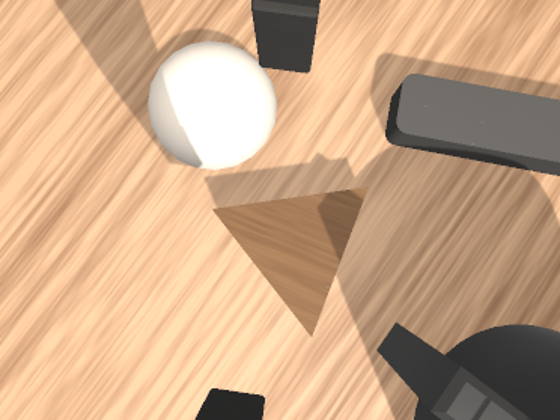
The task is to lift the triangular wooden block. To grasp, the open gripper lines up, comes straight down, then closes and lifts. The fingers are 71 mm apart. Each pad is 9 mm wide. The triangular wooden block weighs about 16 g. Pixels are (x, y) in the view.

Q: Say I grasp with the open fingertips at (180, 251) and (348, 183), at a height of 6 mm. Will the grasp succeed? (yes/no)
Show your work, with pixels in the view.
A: Way in: a finger hits the triangular wooden block at (357, 188).
Answer: no
